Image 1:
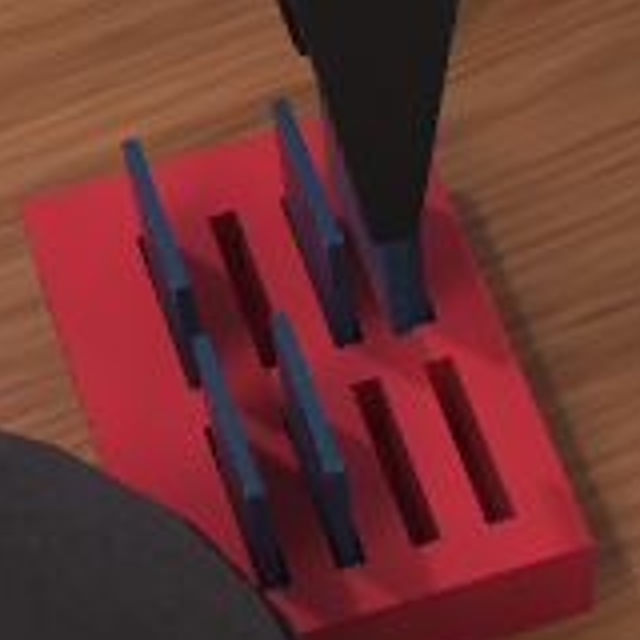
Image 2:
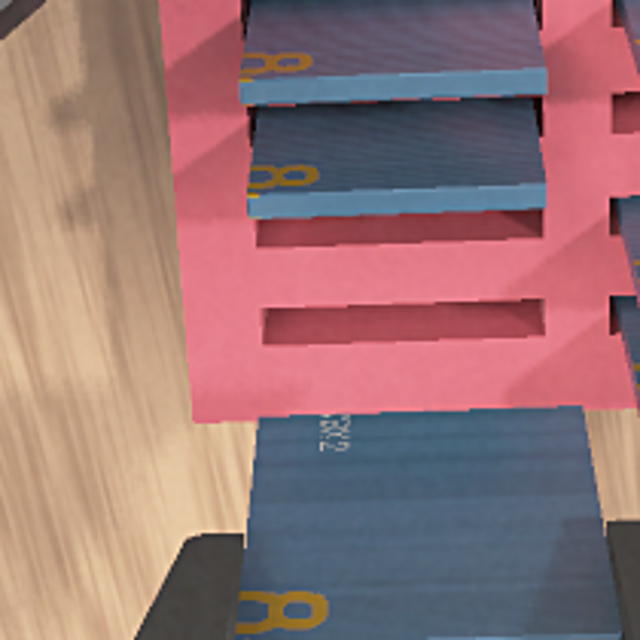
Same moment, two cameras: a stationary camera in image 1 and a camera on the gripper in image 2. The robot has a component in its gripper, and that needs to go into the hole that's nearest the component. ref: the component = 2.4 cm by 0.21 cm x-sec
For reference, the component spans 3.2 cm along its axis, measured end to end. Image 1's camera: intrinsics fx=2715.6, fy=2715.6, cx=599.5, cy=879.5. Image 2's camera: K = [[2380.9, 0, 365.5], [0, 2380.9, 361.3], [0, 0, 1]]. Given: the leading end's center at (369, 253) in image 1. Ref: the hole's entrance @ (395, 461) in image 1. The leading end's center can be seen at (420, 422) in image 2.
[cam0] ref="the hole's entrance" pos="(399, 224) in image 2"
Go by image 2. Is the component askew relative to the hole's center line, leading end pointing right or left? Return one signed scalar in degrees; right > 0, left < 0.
0

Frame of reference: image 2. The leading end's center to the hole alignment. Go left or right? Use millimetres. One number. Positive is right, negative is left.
-1.3

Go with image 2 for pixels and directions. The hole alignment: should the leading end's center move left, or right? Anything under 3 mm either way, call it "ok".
ok
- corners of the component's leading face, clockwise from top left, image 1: (328, 176), (346, 171), (411, 333), (393, 339)
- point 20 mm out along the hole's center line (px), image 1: (384, 364)
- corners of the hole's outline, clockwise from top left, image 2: (253, 209), (544, 198), (544, 238), (256, 248)
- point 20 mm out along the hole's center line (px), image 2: (401, 316)
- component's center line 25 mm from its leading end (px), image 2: (426, 596)
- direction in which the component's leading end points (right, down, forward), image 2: [0.01, -0.43, 0.90]
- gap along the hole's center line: 38.8 mm
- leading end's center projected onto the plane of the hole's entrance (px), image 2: (413, 225)
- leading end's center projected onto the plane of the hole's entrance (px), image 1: (393, 452)
